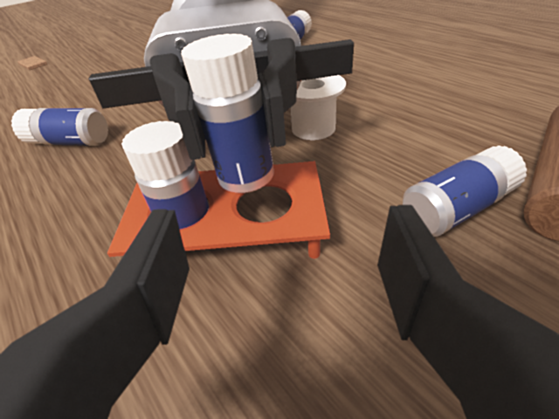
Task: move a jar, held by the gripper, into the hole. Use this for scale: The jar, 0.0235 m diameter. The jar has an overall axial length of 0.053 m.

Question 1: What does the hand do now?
Swing the jar's back end 2.1 deg right, pivoting on its bottom. Shift the jar 6 mm right and 4 mm to the near side. Then guide it straight in.
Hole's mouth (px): [263, 200]
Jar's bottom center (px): [246, 177]
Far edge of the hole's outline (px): [260, 183]
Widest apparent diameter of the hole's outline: 57 px
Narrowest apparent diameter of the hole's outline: 37 px
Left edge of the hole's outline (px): [235, 205]
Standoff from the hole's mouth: 10 mm
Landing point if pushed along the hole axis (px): [250, 196]
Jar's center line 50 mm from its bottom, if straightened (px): [224, 54]
